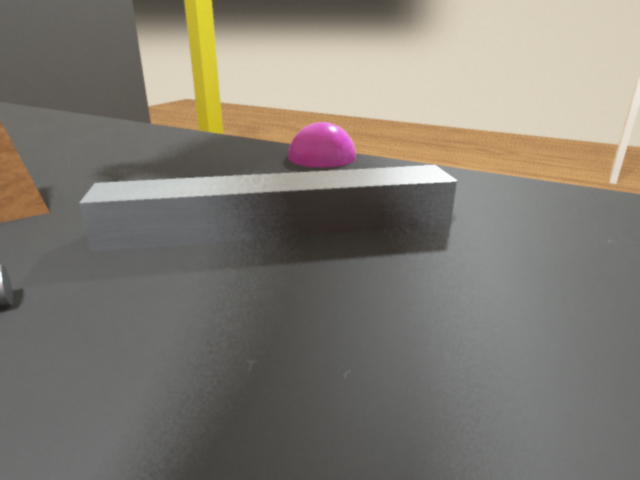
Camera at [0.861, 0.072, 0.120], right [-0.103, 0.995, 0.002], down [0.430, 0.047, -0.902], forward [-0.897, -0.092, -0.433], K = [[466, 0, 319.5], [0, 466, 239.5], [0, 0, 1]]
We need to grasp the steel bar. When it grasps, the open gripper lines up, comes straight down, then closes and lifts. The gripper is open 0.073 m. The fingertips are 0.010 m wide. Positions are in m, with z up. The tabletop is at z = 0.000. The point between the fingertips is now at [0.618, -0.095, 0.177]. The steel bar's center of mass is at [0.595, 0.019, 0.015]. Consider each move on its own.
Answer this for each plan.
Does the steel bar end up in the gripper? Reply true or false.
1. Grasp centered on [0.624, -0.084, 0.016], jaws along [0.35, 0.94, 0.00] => false
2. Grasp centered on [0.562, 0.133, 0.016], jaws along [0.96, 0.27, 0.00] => false
